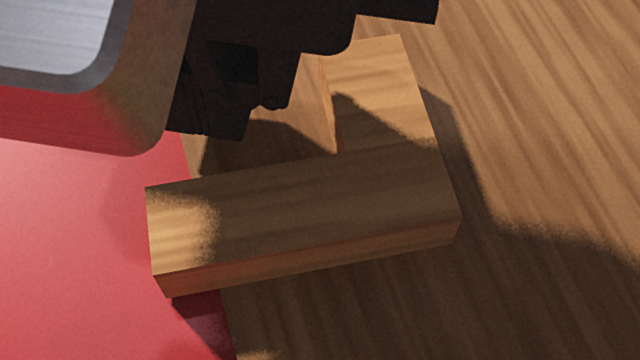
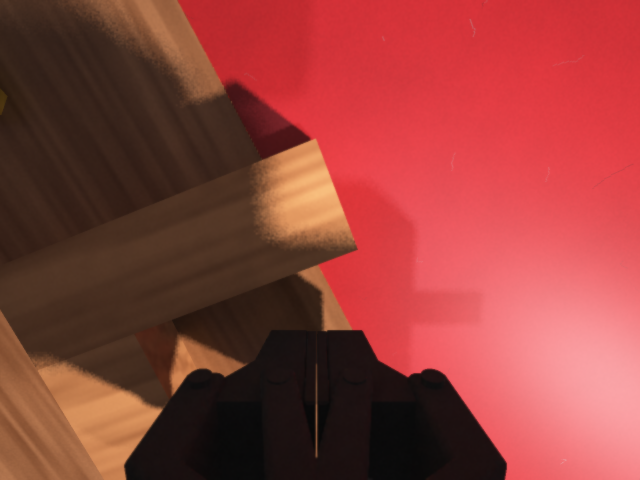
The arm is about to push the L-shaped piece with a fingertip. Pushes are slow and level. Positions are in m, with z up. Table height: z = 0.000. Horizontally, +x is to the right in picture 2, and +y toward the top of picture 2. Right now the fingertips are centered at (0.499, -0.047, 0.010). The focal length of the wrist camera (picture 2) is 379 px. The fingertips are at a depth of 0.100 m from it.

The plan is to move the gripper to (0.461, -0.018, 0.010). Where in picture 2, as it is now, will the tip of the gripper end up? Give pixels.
(161, 265)

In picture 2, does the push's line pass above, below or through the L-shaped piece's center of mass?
Above it

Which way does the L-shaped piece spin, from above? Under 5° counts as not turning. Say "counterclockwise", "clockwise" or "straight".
counterclockwise
